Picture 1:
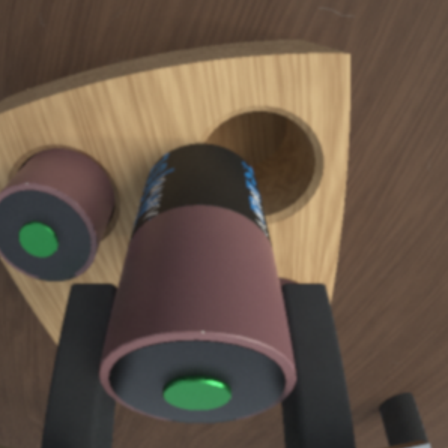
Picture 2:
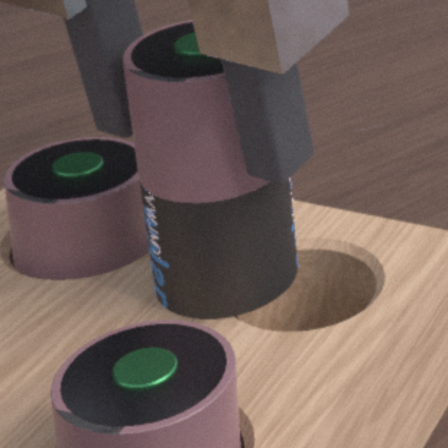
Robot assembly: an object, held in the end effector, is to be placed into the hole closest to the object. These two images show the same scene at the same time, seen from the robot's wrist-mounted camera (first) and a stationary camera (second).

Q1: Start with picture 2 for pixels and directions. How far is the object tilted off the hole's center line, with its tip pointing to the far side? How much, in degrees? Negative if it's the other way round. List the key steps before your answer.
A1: If it were straight, the object would be seen about 57° from end-on
It's seen about 56° from end-on
Its back end leans 57 - 56 = 1° to the near side, so its tip points to the far side
Final answer: +1
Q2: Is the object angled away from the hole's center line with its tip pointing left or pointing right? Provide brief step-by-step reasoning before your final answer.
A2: Tip at (227, 276)
50 mm back along its center line: (206, 90)
If it were straight, that would be at (217, 87)
The difference has a component of 10.5 px left
At about 4.65 px/mm, that's 10.5 / 4.65 = 2.3 mm
Its back end leans asin(2.3 / 50) = 3° that way, so its tip points right
Final answer: Right
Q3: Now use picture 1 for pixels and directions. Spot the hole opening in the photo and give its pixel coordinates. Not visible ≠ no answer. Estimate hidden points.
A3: (259, 170)
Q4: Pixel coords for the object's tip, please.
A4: (201, 194)
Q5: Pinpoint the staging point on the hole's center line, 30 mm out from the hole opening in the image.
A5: (279, 229)
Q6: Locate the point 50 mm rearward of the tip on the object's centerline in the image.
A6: (198, 337)
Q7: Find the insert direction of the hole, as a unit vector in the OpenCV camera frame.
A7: [0.00, -0.67, 0.74]
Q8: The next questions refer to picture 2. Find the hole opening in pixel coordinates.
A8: (303, 282)
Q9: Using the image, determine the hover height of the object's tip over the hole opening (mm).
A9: 0.9 mm
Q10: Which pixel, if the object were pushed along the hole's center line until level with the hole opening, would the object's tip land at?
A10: (227, 279)
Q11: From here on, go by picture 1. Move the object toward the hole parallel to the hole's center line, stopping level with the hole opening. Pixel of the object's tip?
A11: (201, 192)
